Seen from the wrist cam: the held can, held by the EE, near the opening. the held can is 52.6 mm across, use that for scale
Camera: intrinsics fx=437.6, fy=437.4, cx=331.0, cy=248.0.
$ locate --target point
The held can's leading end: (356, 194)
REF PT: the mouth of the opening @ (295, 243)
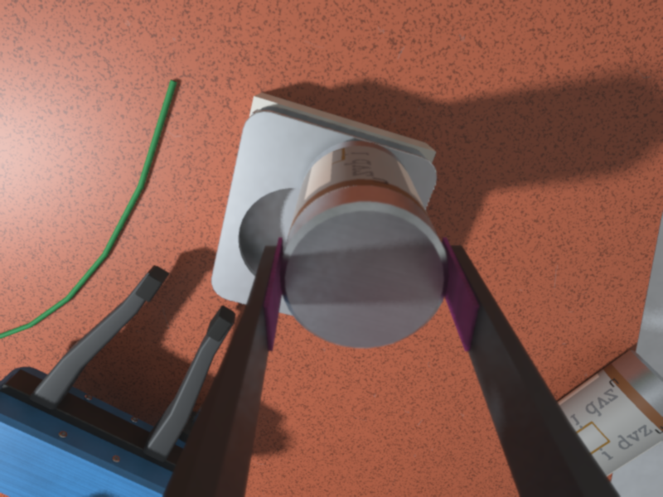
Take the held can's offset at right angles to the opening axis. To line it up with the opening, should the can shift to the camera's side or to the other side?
the other side

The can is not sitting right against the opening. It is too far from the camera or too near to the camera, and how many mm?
Too near to the camera, by 27.6 mm.
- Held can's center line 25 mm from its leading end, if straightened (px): (359, 211)
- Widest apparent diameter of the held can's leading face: 101 px
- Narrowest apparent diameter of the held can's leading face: 95 px

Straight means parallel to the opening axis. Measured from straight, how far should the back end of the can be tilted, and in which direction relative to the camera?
3°, toward the camera

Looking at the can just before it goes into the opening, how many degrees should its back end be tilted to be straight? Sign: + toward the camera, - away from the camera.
+3°

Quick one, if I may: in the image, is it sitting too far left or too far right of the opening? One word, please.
right

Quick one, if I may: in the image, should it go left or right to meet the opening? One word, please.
left

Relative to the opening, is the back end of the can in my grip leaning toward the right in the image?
No

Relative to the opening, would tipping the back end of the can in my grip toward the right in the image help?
Yes
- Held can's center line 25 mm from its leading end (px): (357, 213)
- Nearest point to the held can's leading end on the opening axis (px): (295, 245)
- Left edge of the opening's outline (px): (238, 242)
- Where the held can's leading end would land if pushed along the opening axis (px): (355, 192)
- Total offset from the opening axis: 40.4 mm
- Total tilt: 3°
